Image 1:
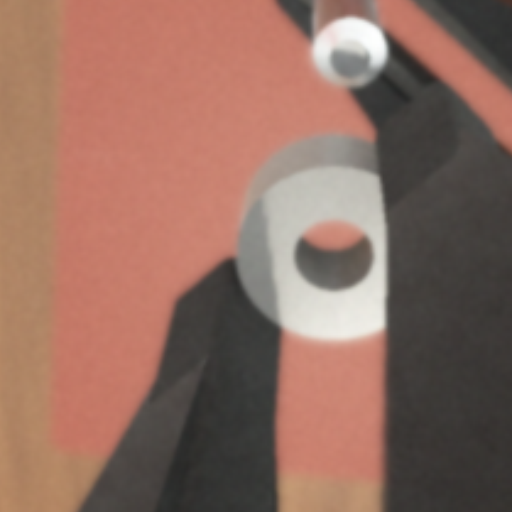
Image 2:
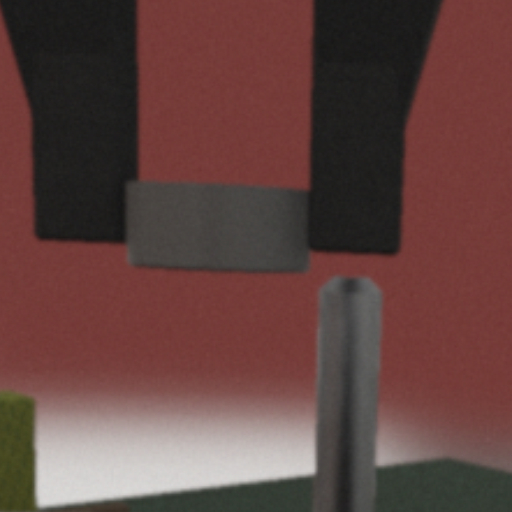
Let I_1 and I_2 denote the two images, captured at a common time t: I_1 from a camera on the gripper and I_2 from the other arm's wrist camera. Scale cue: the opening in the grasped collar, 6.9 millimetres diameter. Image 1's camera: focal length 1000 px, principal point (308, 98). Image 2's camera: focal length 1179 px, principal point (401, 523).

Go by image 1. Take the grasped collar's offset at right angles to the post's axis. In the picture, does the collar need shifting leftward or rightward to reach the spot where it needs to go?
It needs shifting rightward.

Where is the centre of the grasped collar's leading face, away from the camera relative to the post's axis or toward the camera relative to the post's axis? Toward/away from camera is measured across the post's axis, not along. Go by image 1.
away

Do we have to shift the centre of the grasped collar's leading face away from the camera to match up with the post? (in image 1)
no

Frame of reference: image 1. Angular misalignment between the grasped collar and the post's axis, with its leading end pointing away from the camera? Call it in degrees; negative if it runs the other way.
0.0

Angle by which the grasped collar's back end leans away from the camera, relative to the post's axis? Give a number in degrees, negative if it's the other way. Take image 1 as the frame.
0.0

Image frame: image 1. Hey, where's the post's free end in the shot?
(350, 58)

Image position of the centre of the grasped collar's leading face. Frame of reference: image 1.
(333, 216)

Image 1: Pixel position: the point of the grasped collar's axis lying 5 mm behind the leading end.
(333, 242)

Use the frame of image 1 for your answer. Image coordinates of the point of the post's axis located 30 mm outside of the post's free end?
(365, 218)

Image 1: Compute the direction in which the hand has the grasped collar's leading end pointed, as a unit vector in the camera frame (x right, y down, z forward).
[0.01, -0.35, 0.94]

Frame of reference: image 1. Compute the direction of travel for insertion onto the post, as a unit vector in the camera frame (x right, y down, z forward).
[0.01, -0.35, 0.94]

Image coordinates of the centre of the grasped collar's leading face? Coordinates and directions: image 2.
(219, 268)

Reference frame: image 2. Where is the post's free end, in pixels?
(351, 277)

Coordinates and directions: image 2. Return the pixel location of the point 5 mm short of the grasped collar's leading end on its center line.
(219, 213)

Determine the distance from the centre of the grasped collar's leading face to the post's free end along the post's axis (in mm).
1 mm

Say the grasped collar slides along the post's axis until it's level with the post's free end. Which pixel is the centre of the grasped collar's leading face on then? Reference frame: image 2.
(219, 275)

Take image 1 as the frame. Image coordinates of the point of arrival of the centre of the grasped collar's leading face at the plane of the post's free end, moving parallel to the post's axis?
(332, 213)
